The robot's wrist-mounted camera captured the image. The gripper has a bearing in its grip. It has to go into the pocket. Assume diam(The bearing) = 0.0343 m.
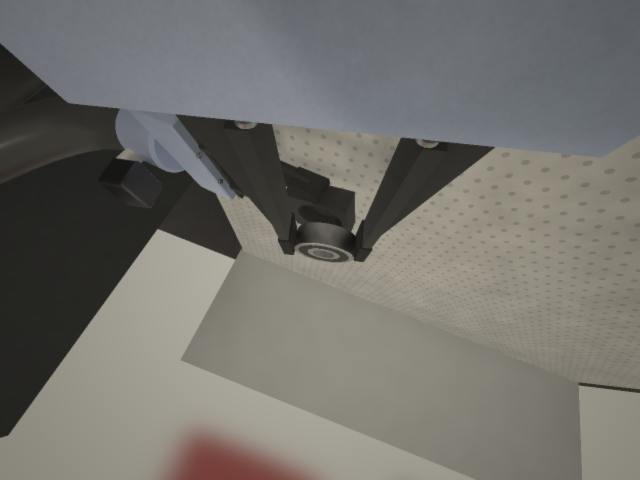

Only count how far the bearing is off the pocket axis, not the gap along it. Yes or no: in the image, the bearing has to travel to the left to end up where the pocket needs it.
Yes
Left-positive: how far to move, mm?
8.2 mm
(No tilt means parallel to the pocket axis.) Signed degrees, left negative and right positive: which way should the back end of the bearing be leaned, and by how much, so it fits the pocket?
-10°
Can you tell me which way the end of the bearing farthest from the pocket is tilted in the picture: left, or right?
Right
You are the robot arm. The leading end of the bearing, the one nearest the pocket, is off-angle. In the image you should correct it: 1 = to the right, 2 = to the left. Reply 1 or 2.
1
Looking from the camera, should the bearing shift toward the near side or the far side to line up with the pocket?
Far side
